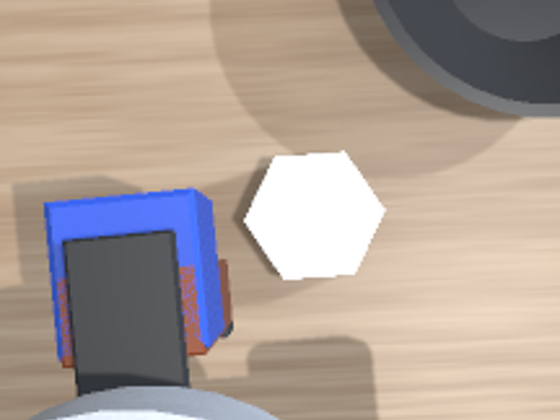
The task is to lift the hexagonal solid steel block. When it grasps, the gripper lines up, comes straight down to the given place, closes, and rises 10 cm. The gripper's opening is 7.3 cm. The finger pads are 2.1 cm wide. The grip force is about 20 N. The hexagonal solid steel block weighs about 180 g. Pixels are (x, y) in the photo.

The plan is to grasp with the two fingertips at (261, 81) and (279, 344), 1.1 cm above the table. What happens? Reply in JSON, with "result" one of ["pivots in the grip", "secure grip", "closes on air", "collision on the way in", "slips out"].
{"result": "secure grip"}
